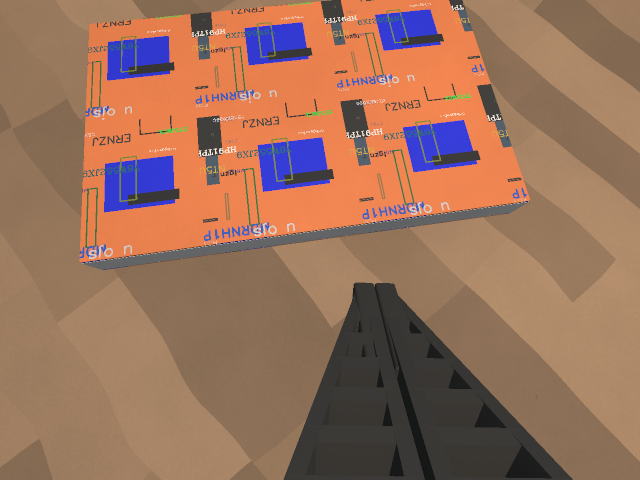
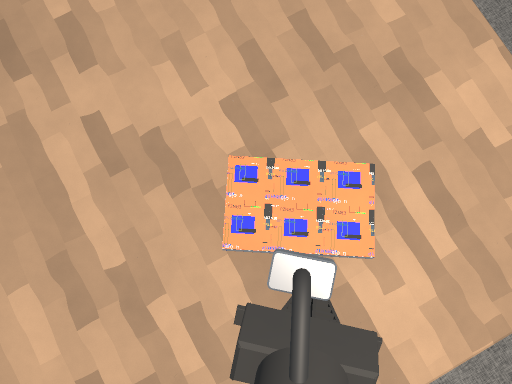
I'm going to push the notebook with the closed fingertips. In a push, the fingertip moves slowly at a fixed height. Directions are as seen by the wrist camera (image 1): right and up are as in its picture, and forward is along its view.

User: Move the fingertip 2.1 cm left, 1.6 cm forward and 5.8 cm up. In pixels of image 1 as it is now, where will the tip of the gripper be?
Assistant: (309, 143)

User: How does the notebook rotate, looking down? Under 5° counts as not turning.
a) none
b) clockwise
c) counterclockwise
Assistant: a

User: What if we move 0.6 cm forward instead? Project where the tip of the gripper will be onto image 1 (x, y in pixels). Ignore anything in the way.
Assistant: (368, 301)
